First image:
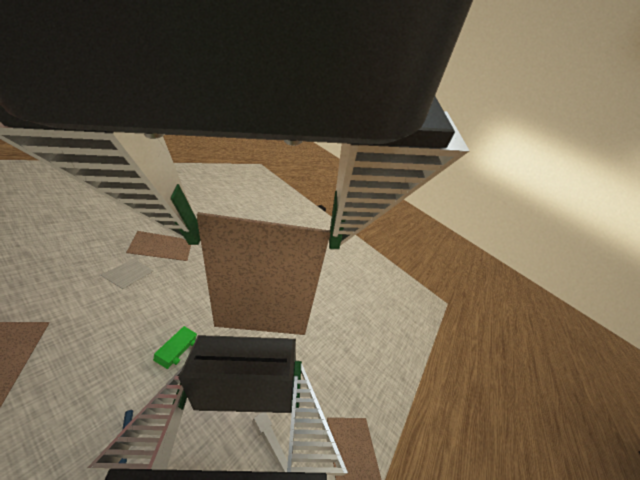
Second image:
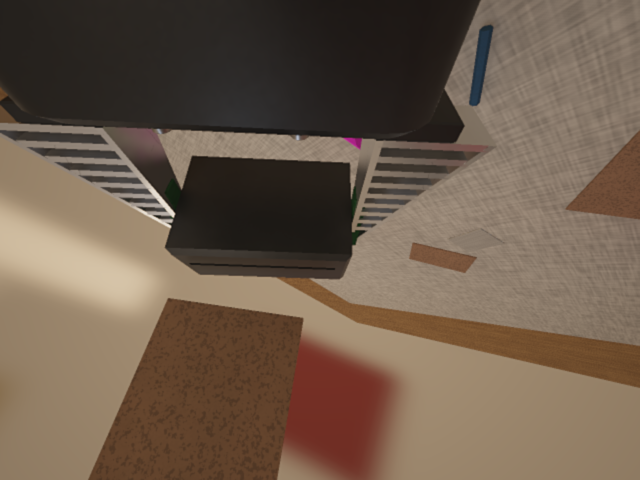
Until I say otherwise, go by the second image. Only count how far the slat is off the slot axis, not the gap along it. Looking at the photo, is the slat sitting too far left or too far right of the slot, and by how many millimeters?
Too far left, 9.1 mm
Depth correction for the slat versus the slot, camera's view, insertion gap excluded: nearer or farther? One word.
nearer
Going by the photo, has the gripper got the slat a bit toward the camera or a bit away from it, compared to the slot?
A bit away from the camera, 14.7 mm.
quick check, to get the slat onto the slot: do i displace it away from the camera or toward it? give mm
toward the camera, 14.7 mm
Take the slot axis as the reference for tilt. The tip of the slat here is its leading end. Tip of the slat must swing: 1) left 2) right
1
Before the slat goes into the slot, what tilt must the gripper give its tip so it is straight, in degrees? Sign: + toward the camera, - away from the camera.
+4°
